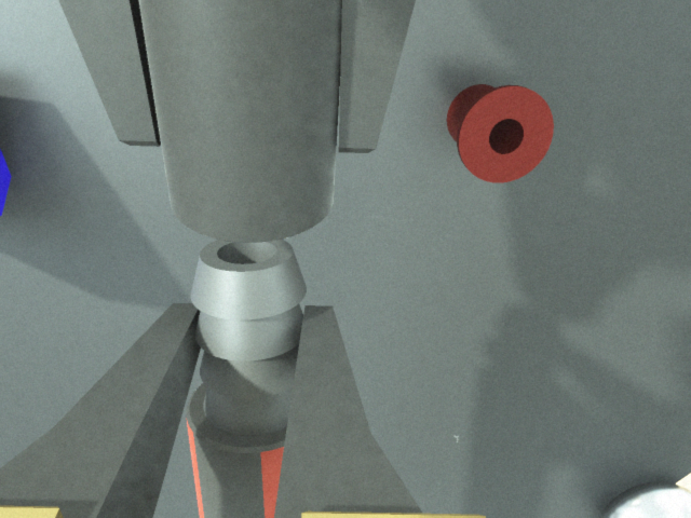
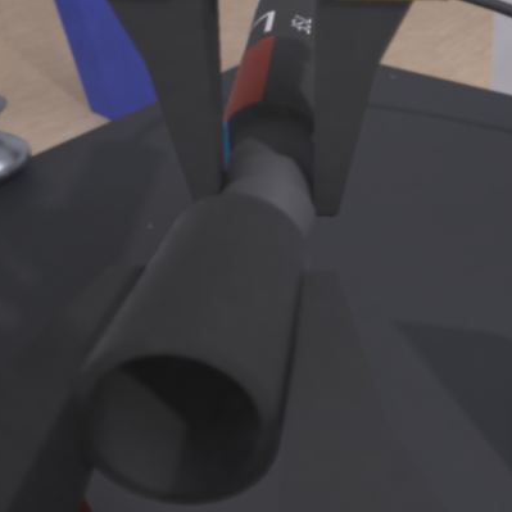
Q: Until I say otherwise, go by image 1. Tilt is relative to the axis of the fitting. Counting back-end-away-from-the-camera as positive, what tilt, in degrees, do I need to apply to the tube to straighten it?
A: 12 degrees
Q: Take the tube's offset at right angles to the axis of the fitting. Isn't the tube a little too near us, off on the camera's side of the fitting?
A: Yes
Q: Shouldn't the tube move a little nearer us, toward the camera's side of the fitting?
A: No
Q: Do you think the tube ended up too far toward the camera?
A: Yes
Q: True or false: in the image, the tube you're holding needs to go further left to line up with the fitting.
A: True
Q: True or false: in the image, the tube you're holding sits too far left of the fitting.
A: False
